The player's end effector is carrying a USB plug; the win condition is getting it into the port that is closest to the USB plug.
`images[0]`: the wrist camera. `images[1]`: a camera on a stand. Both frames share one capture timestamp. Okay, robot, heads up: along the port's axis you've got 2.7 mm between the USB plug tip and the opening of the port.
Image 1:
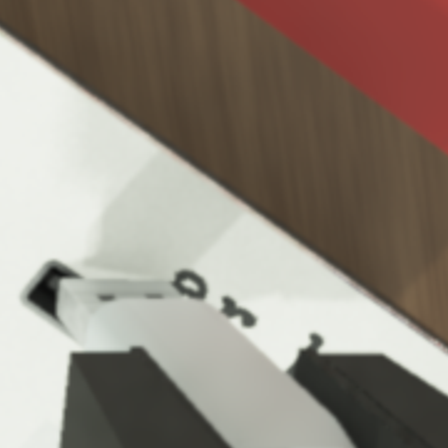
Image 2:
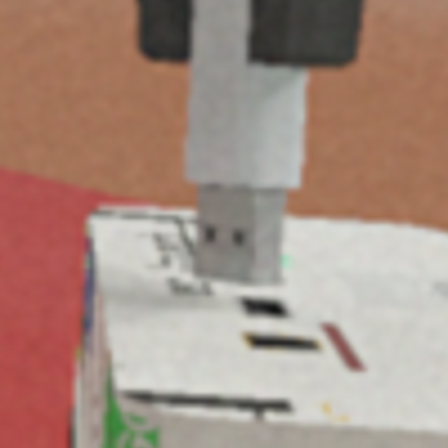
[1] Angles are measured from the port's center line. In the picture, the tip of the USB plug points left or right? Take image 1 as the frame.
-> left

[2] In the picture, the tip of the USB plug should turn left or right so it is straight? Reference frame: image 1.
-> right

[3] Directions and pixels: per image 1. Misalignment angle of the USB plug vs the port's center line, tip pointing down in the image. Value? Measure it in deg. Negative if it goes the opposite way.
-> -3.0

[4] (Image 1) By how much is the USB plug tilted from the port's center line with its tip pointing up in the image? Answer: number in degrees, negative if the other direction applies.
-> +3.0

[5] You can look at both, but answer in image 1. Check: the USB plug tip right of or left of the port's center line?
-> right

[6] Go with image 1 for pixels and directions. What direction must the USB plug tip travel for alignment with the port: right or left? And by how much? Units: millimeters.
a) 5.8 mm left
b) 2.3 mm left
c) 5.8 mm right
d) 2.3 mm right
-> b

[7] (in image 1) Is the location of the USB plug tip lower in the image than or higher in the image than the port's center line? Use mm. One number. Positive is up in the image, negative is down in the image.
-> +2.8

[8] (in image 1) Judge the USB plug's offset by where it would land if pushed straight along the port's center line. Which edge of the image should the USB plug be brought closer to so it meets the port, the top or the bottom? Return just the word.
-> bottom

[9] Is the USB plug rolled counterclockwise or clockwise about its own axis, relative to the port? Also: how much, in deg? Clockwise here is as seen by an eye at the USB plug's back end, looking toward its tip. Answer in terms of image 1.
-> counterclockwise, 33.8°

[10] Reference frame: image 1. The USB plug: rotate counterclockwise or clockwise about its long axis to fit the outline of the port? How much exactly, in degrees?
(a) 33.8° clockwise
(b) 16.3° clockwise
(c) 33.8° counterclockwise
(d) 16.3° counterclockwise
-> a

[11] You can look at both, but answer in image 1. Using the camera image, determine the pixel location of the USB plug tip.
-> [110, 297]

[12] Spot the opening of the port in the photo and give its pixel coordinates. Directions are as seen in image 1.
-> [81, 311]

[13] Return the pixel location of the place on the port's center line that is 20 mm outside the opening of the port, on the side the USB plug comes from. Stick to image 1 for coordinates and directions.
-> [130, 381]

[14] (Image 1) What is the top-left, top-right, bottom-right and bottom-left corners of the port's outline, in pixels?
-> [52, 263], [140, 325], [111, 359], [23, 297]

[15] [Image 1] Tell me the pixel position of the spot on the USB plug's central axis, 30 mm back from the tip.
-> [226, 426]

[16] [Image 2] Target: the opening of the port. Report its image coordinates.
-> [264, 307]

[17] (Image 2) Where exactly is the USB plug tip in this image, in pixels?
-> [236, 283]

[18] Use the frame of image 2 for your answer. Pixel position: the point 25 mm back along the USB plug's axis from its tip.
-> [247, 79]

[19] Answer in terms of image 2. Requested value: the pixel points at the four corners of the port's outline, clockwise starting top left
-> [238, 296], [279, 299], [290, 318], [248, 316]

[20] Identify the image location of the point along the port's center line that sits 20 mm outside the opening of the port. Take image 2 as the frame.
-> [276, 145]

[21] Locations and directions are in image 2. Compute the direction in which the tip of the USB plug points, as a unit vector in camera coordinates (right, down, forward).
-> [-0.06, 1.00, -0.03]

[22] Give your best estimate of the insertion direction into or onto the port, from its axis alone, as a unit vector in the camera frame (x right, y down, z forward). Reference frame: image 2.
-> [-0.07, 0.99, 0.07]

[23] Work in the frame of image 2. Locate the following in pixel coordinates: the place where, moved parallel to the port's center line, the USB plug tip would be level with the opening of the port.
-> [234, 305]

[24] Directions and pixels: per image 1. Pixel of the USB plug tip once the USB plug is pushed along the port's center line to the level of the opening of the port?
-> [104, 288]
